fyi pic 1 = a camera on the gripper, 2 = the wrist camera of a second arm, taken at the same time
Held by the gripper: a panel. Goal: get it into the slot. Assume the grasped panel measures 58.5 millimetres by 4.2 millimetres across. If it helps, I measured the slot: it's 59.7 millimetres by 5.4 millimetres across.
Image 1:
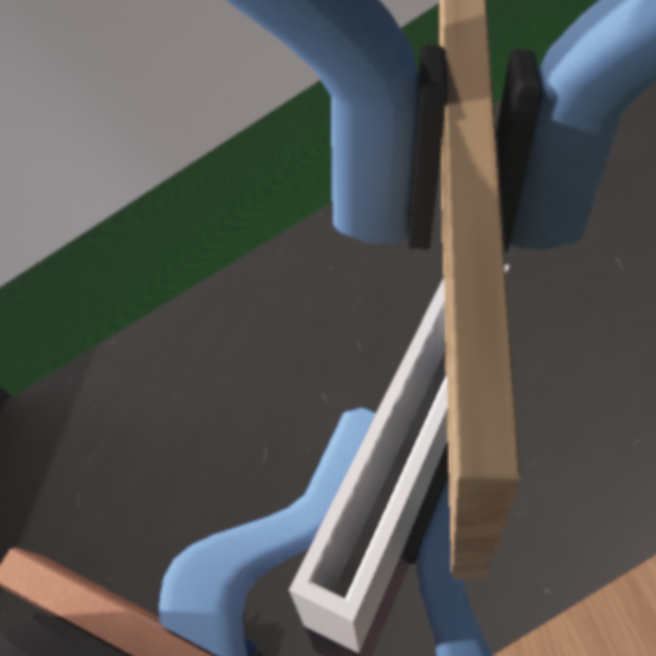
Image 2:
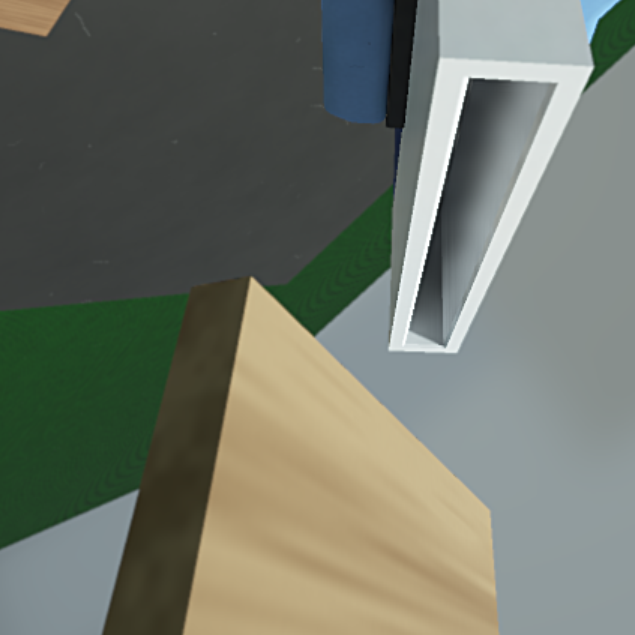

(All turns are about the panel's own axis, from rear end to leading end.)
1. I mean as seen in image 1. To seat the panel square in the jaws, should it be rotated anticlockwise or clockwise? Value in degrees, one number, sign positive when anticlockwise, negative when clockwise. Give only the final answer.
-1
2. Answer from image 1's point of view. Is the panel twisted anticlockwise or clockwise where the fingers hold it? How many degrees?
1 deg anticlockwise
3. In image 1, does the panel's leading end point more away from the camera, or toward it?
away
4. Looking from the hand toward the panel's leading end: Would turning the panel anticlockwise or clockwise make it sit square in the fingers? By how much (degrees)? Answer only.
1 deg clockwise
